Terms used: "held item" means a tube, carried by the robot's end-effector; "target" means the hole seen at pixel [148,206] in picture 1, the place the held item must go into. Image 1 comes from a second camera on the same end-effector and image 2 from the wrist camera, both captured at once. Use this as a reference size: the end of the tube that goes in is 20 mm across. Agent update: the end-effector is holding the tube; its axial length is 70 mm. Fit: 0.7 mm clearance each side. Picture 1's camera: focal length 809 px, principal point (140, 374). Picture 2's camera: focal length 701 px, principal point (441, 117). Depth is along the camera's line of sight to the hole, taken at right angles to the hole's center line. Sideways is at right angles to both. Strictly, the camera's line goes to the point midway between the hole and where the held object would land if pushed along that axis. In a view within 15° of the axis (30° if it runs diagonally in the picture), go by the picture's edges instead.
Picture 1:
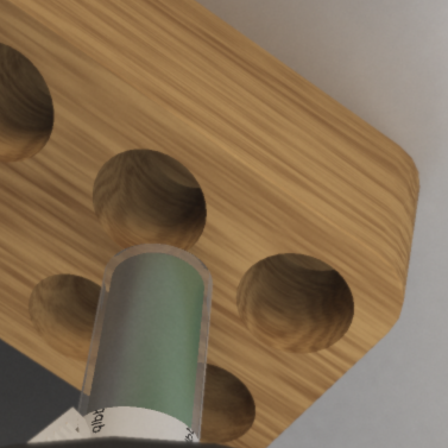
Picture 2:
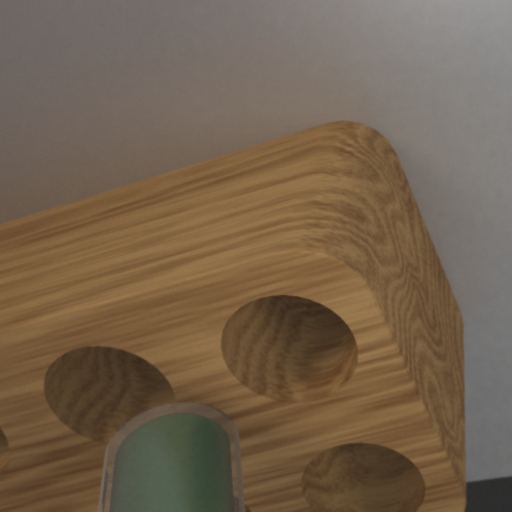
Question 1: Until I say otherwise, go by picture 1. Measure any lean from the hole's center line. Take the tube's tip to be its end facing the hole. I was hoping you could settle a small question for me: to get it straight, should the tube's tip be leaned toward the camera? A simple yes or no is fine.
No
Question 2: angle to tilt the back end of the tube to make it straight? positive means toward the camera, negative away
+9°
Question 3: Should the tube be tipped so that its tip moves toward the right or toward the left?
Its tip should move toward the right.
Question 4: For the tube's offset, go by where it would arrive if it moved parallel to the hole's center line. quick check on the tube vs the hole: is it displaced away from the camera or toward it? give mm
away from the camera, 9.0 mm
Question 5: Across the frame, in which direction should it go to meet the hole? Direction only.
left
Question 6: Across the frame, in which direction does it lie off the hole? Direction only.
right
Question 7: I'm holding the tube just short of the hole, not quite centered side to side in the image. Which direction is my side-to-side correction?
Leftward.
